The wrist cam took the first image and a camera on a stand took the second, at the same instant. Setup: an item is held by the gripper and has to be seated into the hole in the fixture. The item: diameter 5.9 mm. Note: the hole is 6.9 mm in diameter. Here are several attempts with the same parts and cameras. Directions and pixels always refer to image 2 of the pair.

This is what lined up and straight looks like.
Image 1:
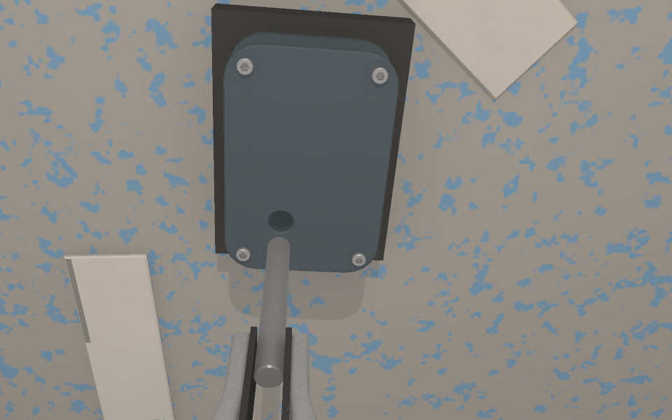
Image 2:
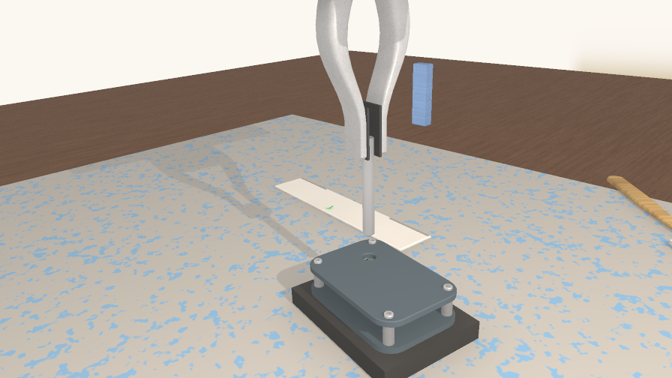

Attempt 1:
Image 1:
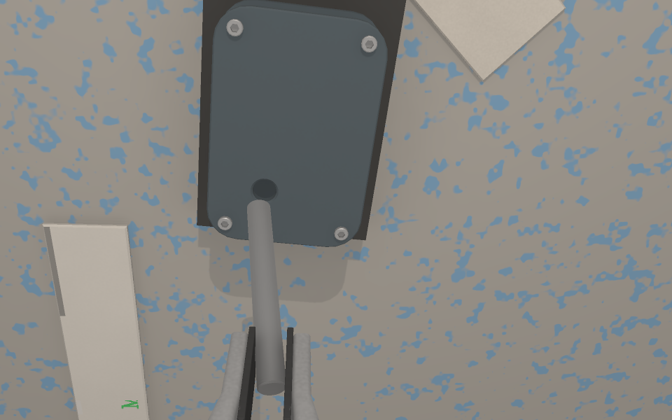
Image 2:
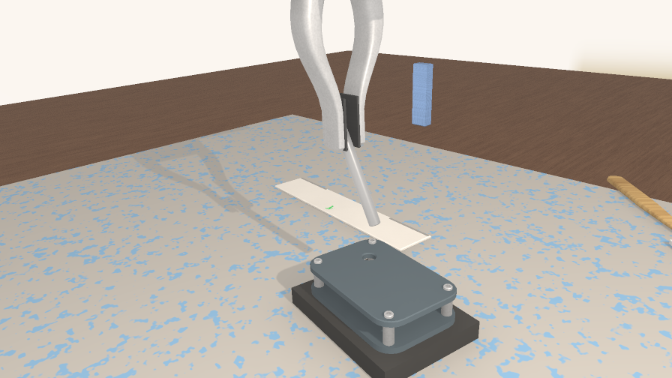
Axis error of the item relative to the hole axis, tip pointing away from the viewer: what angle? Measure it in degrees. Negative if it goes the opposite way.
-11
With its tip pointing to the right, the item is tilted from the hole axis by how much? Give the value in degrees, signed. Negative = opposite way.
19
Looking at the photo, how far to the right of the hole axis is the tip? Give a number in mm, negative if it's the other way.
3.2
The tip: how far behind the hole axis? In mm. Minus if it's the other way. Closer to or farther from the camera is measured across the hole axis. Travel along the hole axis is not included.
-3.1
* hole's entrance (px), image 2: (369, 256)
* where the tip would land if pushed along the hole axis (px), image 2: (375, 259)
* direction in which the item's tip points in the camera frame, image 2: [0.34, 0.93, 0.15]

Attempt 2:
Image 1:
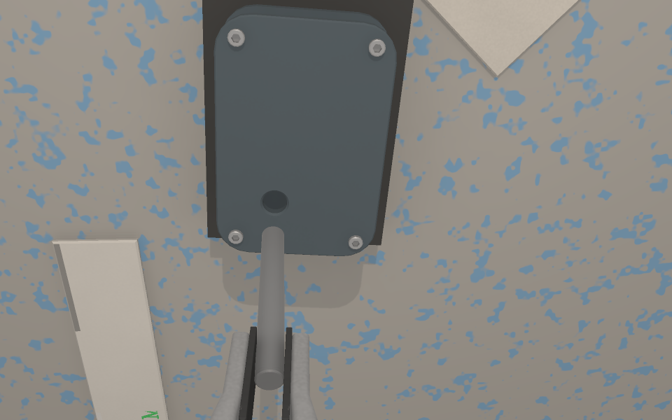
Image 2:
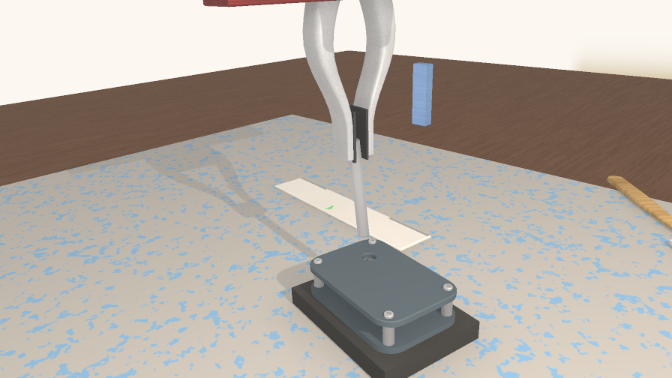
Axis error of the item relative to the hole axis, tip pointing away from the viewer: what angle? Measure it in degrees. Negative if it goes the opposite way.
-3
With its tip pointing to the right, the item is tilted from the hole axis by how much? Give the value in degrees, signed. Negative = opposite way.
5
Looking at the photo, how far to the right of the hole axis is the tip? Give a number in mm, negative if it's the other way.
-2.6
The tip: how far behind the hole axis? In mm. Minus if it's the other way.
3.1
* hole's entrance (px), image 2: (369, 256)
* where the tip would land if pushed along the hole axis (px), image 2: (363, 253)
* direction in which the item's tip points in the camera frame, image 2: [0.11, 0.94, 0.32]

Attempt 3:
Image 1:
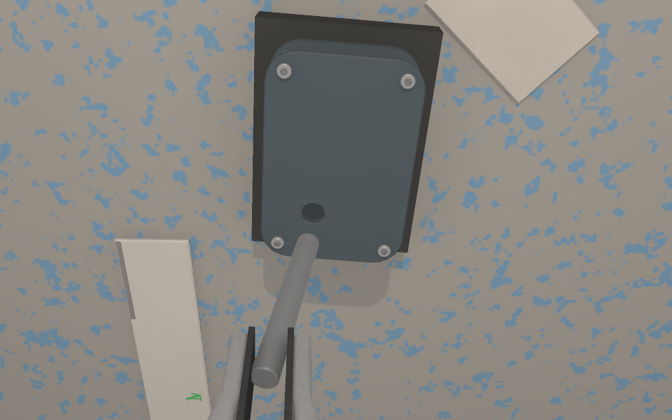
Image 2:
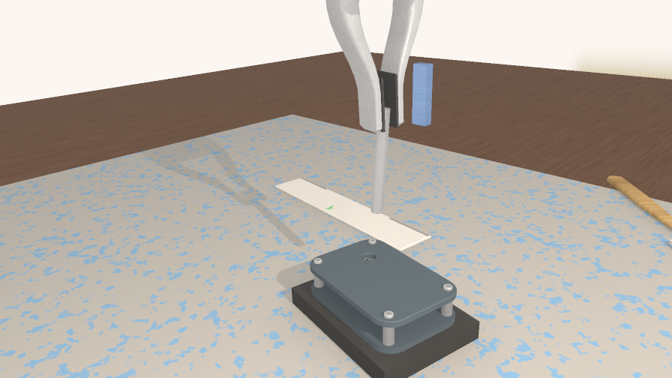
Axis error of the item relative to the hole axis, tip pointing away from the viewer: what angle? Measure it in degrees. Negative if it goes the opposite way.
-5
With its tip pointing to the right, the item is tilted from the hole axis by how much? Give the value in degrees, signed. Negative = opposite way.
-4
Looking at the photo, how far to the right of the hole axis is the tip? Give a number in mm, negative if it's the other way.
4.0
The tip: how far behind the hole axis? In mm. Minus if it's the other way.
-4.9
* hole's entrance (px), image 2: (369, 256)
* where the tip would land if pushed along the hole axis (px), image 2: (377, 261)
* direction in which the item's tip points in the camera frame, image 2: [-0.04, 0.96, 0.29]

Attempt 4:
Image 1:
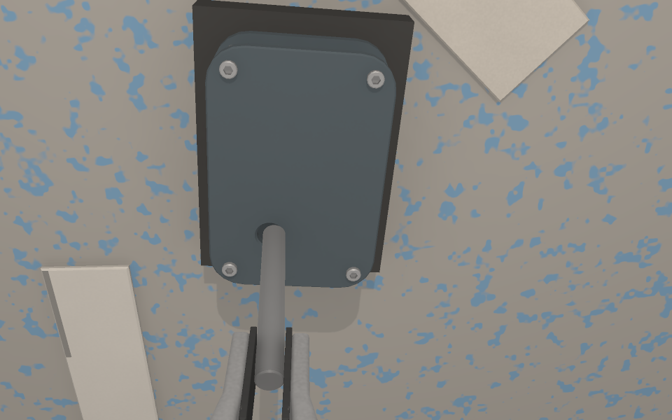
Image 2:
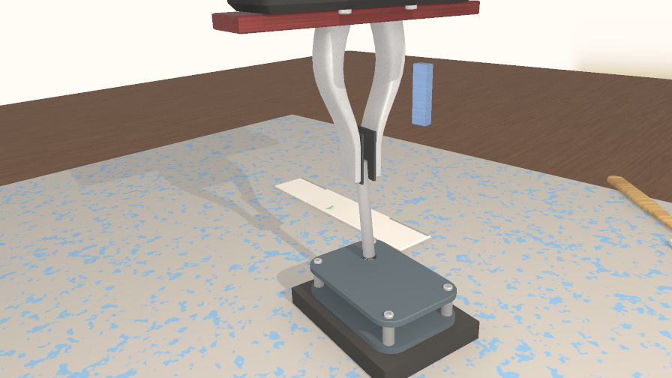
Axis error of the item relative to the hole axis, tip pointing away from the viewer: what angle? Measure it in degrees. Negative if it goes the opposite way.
-3
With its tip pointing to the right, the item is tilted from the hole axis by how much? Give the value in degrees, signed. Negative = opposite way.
4
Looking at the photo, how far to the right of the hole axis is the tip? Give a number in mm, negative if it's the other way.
0.1
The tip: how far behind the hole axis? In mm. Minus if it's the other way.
-2.1
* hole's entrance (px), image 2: (369, 256)
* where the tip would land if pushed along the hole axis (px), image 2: (369, 258)
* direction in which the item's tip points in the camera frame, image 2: [0.10, 0.94, 0.32]

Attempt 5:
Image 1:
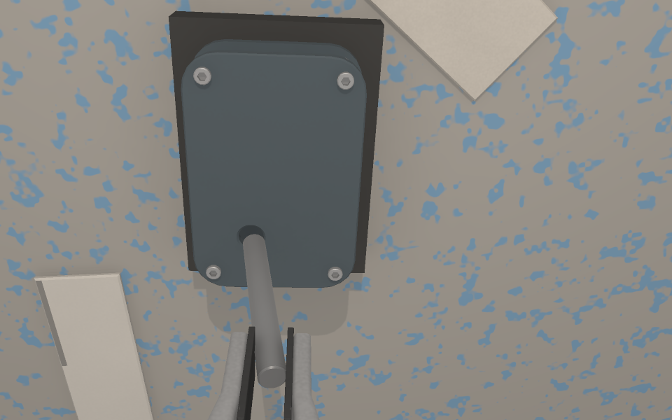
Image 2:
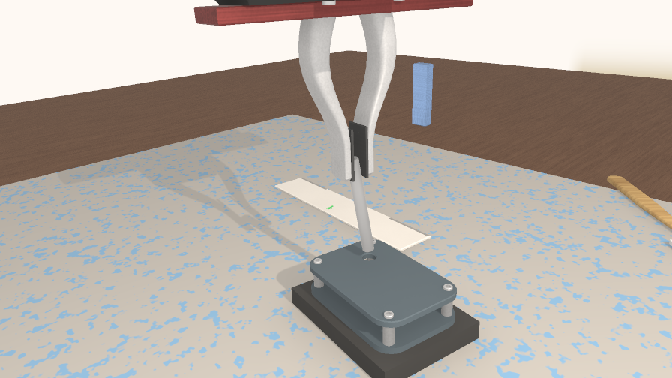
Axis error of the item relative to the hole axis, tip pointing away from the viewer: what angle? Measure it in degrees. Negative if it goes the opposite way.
4
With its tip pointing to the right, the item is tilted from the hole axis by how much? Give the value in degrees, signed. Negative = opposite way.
8
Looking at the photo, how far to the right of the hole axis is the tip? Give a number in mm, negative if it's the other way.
-0.2
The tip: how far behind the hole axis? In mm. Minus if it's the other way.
-1.7
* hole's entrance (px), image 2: (369, 256)
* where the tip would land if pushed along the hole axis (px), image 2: (368, 258)
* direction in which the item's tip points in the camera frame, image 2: [0.18, 0.89, 0.42]
